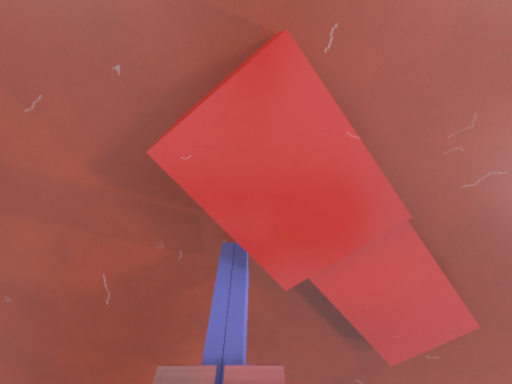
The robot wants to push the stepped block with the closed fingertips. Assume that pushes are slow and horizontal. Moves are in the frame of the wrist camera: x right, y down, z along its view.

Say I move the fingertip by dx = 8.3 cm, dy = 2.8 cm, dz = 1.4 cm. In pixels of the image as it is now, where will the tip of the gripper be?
(402, 310)

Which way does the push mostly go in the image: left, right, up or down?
right

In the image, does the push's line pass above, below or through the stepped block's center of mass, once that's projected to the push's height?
Below it

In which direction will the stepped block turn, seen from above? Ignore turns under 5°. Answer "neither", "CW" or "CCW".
CCW
